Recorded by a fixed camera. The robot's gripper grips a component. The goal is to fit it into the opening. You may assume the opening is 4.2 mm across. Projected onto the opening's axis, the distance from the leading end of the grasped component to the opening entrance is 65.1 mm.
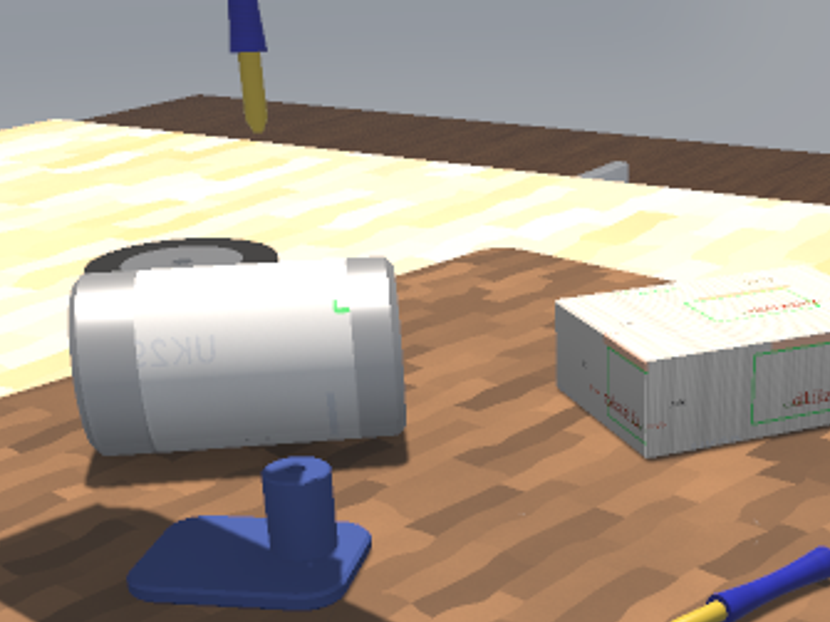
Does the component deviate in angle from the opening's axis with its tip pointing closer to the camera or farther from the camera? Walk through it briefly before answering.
If it were straight, the component would be seen about 80° from end-on
It's seen about 89° from end-on
Its upper end leans 89 - 80 = 9° farther from the camera, so its tip points closer to the camera
Final answer: closer
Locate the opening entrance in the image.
(295, 469)
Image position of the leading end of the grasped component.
(258, 132)
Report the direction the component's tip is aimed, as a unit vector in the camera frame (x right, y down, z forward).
[0.06, 0.94, 0.33]
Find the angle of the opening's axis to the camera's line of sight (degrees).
67
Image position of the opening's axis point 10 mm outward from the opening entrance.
(290, 422)
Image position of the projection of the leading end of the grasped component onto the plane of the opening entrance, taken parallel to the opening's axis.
(295, 469)
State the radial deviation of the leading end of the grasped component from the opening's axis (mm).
0.0
